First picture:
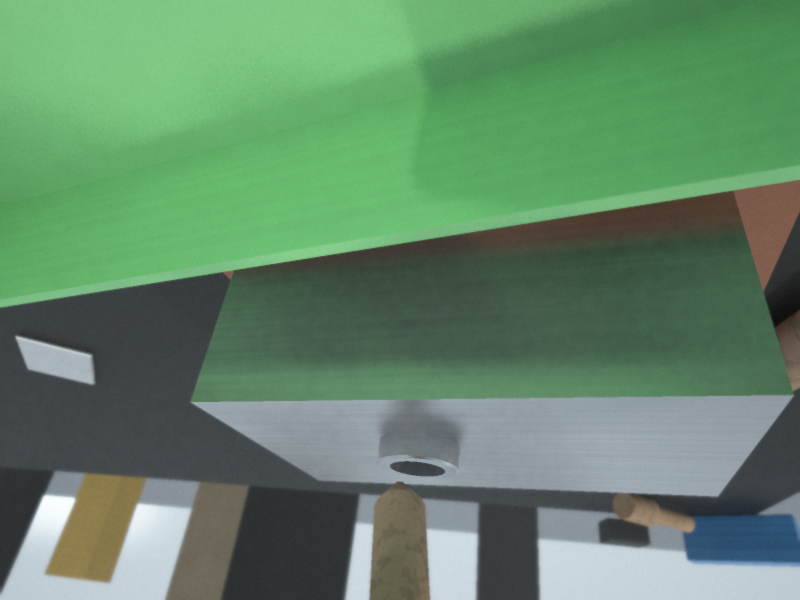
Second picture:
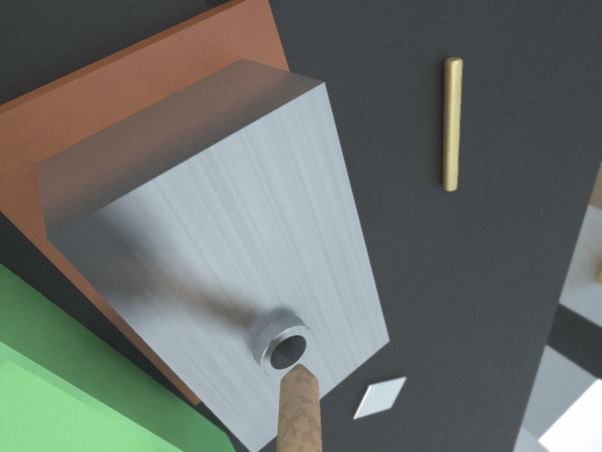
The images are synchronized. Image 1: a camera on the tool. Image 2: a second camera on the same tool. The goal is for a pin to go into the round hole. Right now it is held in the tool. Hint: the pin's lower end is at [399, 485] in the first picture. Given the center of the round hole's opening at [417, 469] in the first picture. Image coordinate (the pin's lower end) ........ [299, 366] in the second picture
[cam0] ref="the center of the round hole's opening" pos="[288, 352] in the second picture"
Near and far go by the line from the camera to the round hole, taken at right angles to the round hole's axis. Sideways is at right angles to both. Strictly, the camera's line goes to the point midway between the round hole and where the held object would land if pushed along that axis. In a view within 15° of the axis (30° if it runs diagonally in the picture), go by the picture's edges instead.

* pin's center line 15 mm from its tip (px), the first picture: [399, 547]
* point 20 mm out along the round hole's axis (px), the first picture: [407, 576]
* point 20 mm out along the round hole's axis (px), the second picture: [331, 407]
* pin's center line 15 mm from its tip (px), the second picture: [299, 413]
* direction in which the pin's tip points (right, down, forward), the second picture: [0.00, -0.44, 0.90]
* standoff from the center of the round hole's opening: 3.4 mm
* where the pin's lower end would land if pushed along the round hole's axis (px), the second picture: [293, 358]
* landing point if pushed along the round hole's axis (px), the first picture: [401, 469]

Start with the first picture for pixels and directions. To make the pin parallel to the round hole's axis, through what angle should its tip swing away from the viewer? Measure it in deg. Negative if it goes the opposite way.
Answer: -32

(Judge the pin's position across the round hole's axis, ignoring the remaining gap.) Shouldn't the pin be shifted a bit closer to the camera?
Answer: Yes

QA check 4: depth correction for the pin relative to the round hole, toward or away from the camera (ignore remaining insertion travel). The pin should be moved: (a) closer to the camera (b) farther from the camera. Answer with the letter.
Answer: a

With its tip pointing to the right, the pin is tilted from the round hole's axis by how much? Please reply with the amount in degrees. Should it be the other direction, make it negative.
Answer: -5
